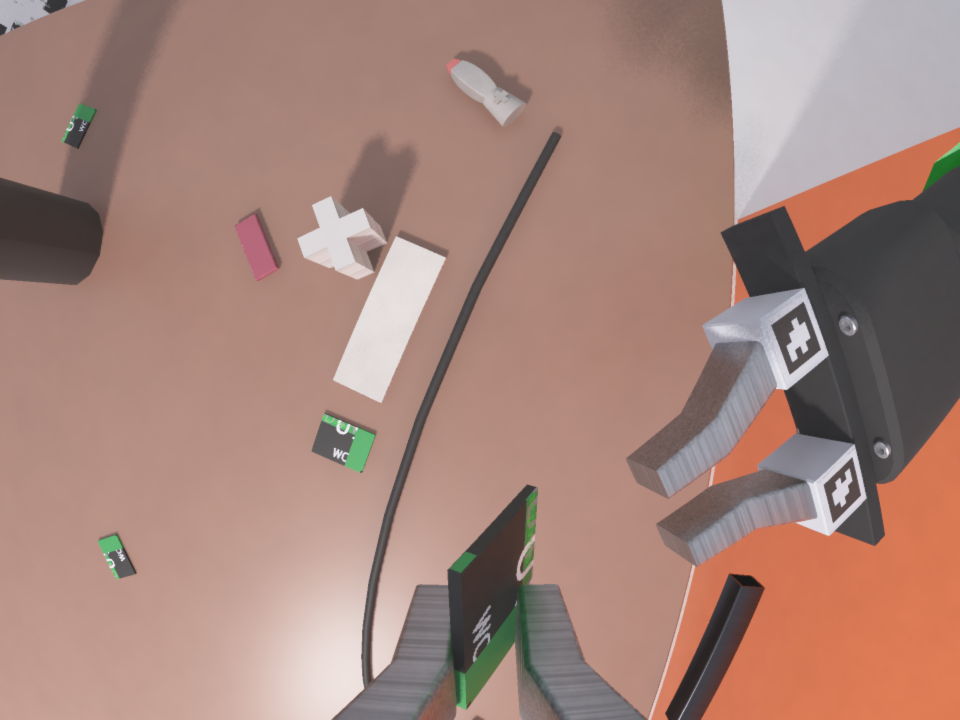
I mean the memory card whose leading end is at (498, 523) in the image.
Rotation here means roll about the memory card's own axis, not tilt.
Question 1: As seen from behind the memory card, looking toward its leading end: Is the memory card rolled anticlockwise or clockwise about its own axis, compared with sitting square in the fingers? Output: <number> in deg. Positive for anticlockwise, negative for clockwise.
+28.8

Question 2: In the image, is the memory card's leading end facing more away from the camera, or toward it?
Toward

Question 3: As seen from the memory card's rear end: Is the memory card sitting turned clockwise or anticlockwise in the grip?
Anticlockwise

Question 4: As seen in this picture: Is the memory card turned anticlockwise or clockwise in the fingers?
Clockwise
